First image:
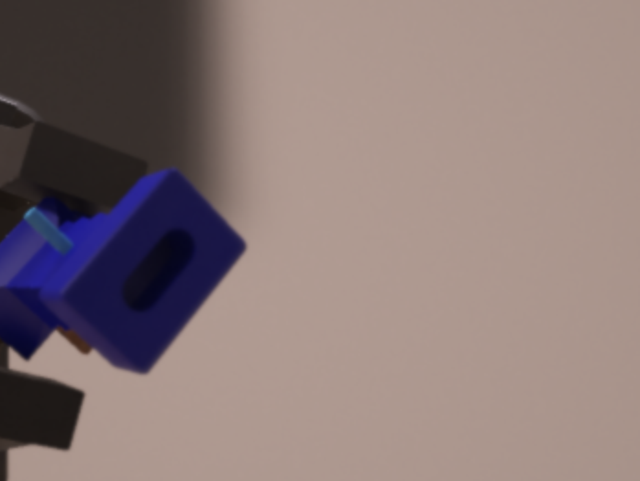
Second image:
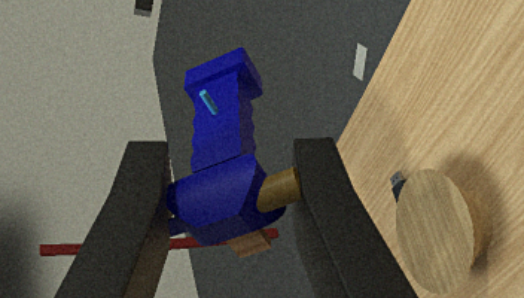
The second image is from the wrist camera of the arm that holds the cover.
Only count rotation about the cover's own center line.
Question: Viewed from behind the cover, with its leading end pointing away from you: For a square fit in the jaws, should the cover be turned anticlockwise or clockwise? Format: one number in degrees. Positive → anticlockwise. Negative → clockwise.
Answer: -26

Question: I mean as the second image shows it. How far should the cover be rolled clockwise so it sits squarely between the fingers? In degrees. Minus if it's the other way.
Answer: 26

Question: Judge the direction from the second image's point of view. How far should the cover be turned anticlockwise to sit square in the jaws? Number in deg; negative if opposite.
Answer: -26

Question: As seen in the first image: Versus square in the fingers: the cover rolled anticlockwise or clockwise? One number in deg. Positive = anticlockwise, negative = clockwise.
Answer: -26
